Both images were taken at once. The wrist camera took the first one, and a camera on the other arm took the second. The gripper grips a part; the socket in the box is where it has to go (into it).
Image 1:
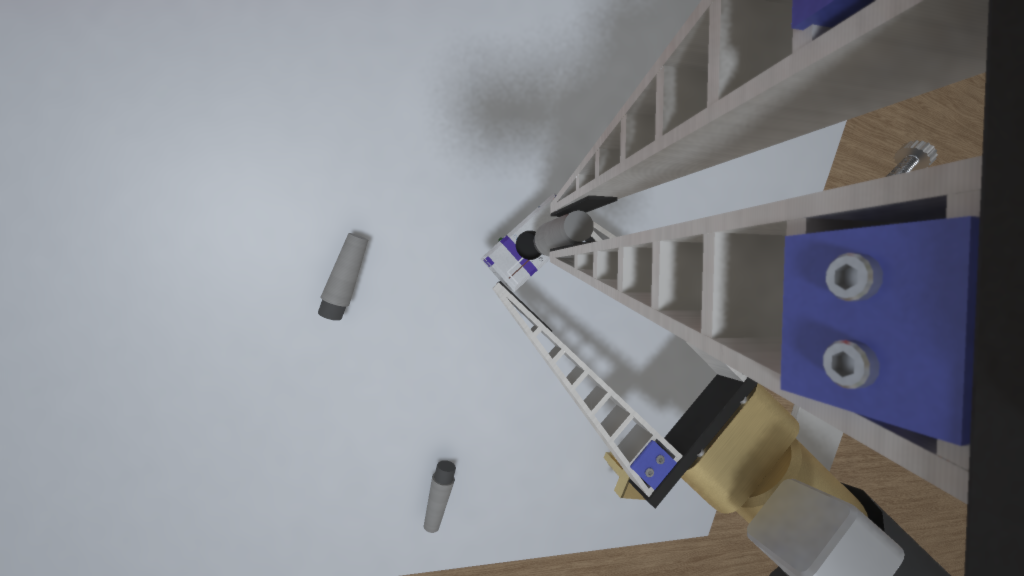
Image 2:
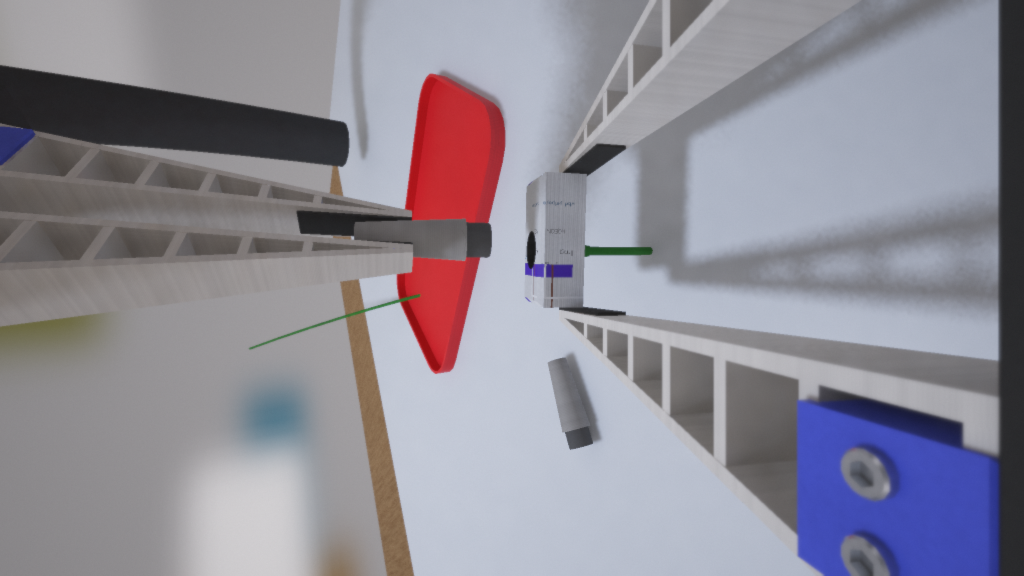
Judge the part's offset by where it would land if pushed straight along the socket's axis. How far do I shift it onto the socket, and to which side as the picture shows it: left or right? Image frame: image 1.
4.2 mm to the left
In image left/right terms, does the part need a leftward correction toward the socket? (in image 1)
Yes
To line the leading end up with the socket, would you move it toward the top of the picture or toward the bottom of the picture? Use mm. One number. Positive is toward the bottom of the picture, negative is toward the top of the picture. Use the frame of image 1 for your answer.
-0.2
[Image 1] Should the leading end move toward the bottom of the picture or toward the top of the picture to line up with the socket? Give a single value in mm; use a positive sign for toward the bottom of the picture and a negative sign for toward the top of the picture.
-0.2
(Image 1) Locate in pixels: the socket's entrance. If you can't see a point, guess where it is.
(530, 245)
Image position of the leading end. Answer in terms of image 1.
(547, 241)
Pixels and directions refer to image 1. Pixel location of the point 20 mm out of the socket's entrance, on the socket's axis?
(539, 239)
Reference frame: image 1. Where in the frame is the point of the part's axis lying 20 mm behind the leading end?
(559, 235)
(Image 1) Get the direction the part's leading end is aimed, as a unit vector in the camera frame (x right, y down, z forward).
[-0.15, 0.01, 0.99]
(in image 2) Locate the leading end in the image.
(489, 240)
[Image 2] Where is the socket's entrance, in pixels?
(531, 250)
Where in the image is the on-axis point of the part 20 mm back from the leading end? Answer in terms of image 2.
(430, 239)
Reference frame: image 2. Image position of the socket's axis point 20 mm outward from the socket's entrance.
(475, 249)
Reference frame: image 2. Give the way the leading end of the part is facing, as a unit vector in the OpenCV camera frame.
[0.98, 0.00, 0.21]
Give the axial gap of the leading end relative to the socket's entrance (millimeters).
15.6
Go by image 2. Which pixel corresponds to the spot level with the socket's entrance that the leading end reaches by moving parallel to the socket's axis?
(533, 241)
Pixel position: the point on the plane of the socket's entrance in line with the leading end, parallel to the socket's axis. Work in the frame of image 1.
(539, 245)
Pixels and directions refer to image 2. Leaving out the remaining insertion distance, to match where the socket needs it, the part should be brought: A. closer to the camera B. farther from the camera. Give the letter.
B
